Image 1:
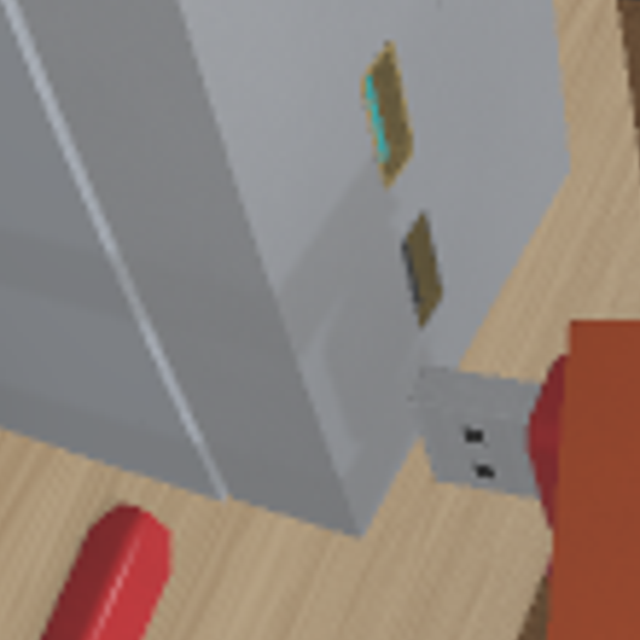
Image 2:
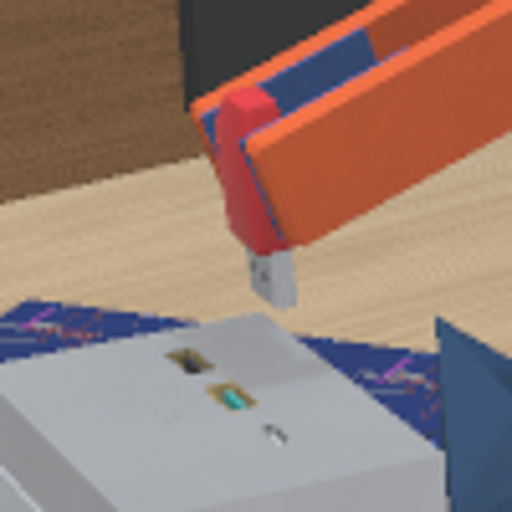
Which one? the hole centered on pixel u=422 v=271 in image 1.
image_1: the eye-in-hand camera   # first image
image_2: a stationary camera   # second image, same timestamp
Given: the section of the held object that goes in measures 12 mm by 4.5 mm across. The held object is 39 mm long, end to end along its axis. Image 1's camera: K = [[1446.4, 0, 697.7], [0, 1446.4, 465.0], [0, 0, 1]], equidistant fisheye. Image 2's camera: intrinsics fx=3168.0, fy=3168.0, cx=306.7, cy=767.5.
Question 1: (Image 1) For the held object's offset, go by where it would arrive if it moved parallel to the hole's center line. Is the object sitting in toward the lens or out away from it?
in
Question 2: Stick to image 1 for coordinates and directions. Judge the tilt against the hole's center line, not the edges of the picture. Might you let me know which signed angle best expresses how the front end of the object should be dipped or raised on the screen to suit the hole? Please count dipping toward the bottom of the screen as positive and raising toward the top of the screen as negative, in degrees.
-5.6°
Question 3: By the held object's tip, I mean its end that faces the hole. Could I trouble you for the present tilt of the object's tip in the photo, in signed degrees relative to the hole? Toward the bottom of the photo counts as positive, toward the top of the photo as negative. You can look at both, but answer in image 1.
+5.6°
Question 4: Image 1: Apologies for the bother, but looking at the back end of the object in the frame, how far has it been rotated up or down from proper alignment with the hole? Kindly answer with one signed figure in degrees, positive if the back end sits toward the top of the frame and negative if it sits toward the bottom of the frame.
+5.6°
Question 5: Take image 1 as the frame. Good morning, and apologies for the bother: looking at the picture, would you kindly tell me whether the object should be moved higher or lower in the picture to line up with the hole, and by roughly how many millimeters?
Higher, by 14.0 mm
